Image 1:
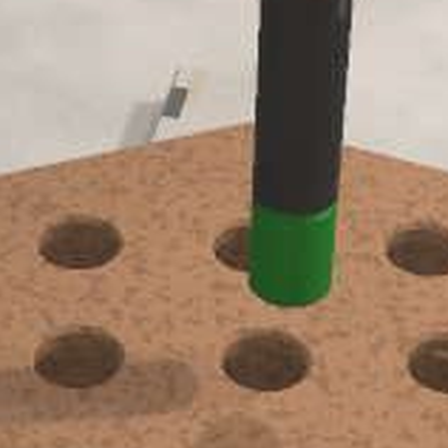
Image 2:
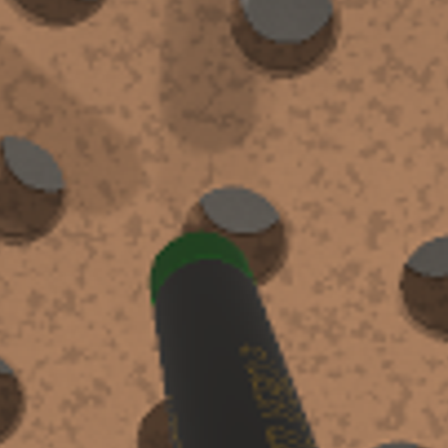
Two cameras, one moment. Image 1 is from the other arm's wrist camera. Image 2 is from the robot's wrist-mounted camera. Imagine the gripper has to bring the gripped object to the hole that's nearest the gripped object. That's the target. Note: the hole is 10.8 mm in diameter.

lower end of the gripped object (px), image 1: x=289, y=290
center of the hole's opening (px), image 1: x=264, y=359
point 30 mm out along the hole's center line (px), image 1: x=286, y=157
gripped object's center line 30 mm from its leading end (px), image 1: x=303, y=53
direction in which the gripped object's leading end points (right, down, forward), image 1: [-0.02, 0.78, 0.63]
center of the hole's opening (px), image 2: x=232, y=237
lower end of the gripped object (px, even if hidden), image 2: x=199, y=278
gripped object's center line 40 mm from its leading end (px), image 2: x=230, y=398
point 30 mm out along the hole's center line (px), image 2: x=214, y=311
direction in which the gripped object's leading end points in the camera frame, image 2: [-0.13, -0.22, 0.97]
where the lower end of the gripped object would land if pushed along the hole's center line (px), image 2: x=208, y=249
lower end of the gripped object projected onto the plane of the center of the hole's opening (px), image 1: x=279, y=371
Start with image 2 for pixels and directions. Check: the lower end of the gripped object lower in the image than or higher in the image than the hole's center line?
lower
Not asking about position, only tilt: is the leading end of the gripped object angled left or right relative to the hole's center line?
left
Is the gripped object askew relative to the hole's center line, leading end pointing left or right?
left
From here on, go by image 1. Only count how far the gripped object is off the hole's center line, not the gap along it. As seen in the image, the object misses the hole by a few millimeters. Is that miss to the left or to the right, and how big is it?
To the right, 2.1 mm
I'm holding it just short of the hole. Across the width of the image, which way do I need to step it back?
To the left.
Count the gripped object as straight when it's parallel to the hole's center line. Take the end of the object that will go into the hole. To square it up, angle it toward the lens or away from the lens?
Away from the lens
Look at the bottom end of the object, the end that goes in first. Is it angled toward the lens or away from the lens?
toward
